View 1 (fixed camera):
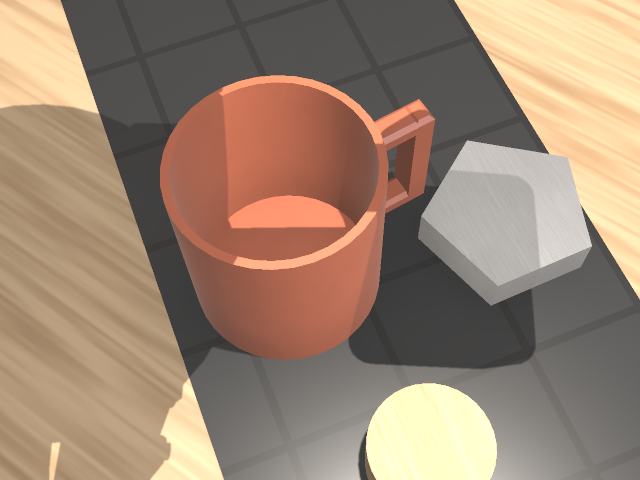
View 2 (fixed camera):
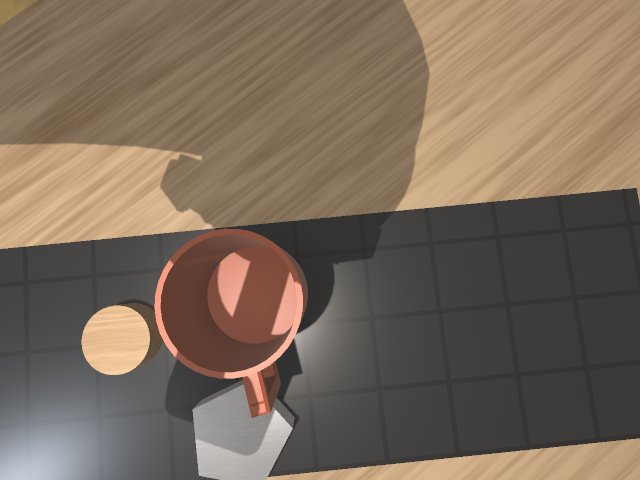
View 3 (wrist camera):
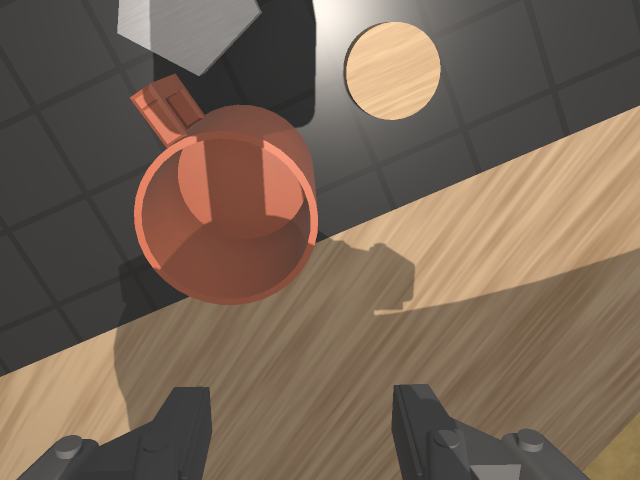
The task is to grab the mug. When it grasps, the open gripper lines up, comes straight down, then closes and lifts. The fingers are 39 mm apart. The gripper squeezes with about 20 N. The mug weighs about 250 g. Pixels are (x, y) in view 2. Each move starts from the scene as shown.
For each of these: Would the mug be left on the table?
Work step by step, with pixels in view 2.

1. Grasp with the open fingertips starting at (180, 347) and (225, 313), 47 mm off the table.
Way in: clear.
The fingers overlap it by 46 mm from their tips.
Width at the pads: 7 mm
Once gripped, the pads press on it about 10° from head-on.
Weight: about 250 g
Center of mass: (248, 304), 39 mm horizontally from the middle of where it's gripped
The pads can hold that.
Answer: No.

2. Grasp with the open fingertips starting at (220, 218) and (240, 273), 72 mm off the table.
Way in: clear.
The fingers overlap it by 21 mm from their tips.
Width at the pads: 5 mm
Once gripped, the pads press on it about 10° from head-on.
Weight: about 250 g
Center of mass: (248, 304), 47 mm horizontally from the middle of where it's gripped
The pads can hold that.
Answer: No.

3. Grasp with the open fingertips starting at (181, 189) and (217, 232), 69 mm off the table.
Way in: a finger hits the mug at (200, 235).
Answer: Yes.
